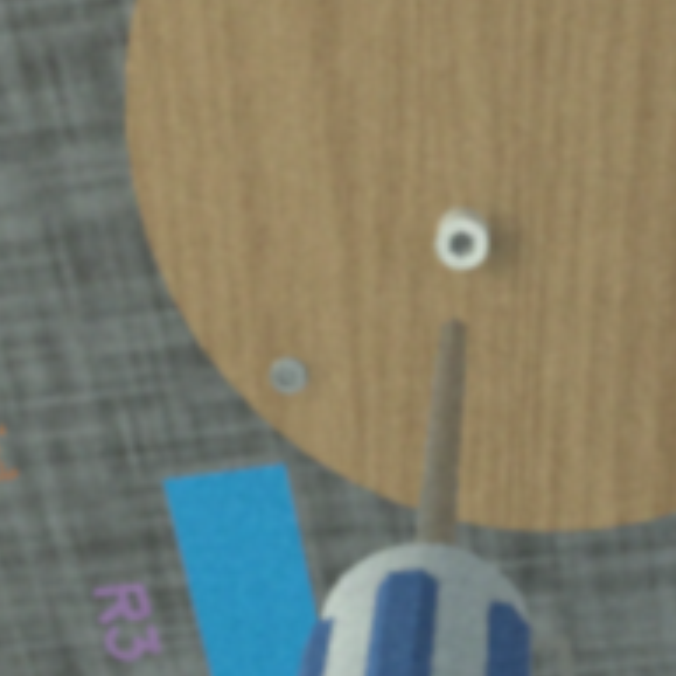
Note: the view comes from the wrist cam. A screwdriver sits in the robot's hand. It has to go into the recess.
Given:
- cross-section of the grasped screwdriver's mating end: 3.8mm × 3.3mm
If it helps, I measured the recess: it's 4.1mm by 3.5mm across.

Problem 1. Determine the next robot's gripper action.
It's lined up and straight, so guide it straight in.

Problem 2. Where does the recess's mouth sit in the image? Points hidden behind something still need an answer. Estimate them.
x=461, y=244

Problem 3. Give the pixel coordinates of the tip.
x=453, y=331

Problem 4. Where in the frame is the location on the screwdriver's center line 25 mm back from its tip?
x=447, y=406

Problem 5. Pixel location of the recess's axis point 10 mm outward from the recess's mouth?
x=459, y=267

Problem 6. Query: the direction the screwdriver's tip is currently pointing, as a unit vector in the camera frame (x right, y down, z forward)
[0.01, -0.51, 0.86]

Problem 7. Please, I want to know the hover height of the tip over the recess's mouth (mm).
35.2

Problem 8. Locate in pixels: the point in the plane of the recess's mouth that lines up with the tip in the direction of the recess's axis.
x=461, y=244
